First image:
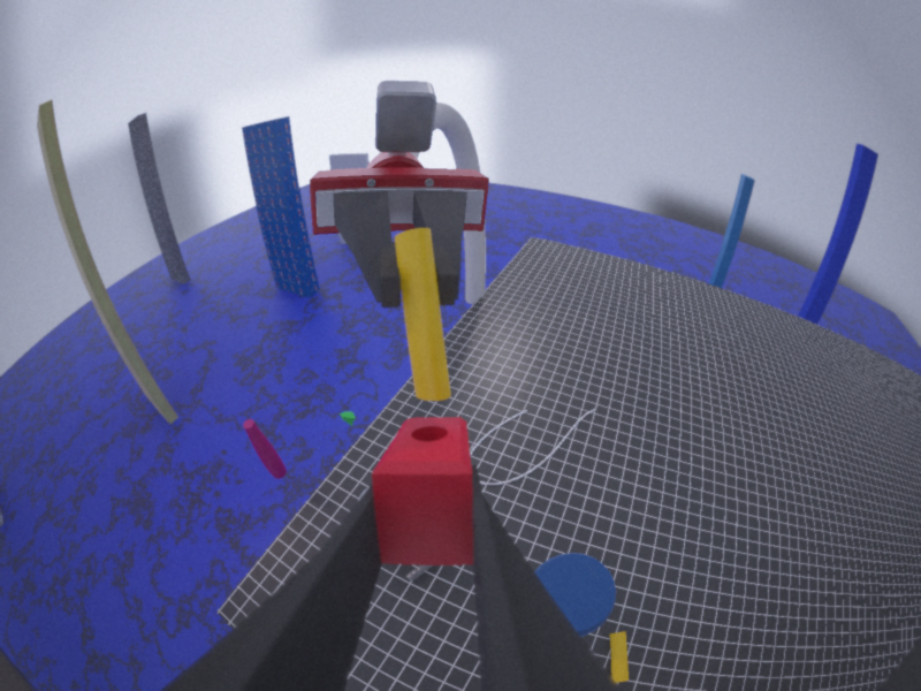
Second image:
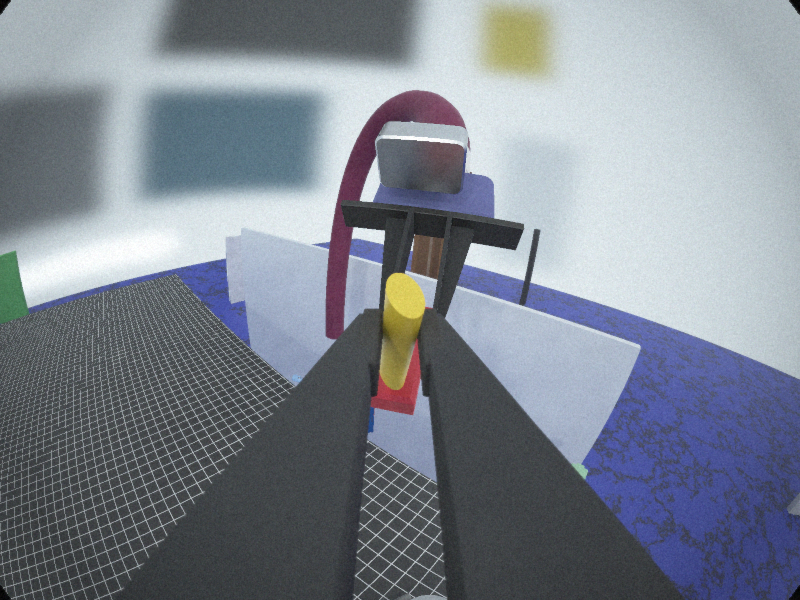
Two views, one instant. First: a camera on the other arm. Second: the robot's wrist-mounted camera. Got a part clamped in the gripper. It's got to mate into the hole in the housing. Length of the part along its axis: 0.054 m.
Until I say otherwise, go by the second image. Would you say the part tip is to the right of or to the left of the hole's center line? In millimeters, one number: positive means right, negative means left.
-4.7
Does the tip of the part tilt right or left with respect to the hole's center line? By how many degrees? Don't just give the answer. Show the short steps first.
Tip at [391, 372]
50 mm back along its center line: [404, 301]
If it were straight, that would be at [382, 315]
The difference has a component of 22.7 px right
At about 3.47 px/mm, that's 22.7 / 3.47 = 6.5 mm
Its back end leans asin(6.5 / 50) = 7° that way, so its tip points left
Answer: 7° left
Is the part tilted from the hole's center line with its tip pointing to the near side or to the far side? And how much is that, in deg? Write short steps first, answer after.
If it were straight, the part would be seen about 19° from end-on
It's seen about 24° from end-on
Its back end leans 24 - 19 = 5° to the far side, so its tip points to the near side
Answer: 5° to the near side
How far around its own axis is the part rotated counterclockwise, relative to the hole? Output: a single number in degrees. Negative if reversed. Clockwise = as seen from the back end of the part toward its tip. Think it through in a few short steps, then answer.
Across its tip, its midline runs from [380, 375] to [402, 369]
Matched to the hole, that would run from [380, 369] to [403, 374]
So it's rolled about 31° counterclockwise
Answer: 31
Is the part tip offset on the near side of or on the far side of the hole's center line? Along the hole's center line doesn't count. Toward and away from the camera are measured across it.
Near side
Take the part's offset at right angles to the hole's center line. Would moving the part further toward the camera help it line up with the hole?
No
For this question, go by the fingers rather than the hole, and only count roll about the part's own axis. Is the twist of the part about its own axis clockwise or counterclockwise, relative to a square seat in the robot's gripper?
Counterclockwise
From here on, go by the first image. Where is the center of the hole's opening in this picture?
[429, 433]
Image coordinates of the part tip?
[432, 394]
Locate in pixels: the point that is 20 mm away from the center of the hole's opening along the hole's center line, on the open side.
[427, 367]
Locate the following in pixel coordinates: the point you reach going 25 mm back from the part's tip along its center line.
[422, 320]
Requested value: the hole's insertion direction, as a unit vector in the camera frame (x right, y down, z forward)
[0.02, 1.00, 0.02]
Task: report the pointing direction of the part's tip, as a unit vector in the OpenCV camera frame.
[0.12, 0.98, 0.14]
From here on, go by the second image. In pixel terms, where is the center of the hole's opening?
[400, 351]
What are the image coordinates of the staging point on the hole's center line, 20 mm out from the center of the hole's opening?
[398, 332]
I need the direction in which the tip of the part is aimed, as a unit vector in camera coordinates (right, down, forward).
[-0.09, 0.61, 0.79]
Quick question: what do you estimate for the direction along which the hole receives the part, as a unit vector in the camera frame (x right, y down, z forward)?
[0.03, 0.53, 0.85]
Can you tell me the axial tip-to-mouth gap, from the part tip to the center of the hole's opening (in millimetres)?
9.5
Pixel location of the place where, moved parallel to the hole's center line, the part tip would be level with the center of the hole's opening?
[393, 378]
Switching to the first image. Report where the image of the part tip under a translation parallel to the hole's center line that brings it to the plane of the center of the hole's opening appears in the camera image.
[433, 422]
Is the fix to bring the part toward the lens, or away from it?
Toward the lens, 14.2 mm.
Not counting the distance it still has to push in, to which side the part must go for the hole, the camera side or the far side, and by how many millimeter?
To the camera side, 14.2 mm.
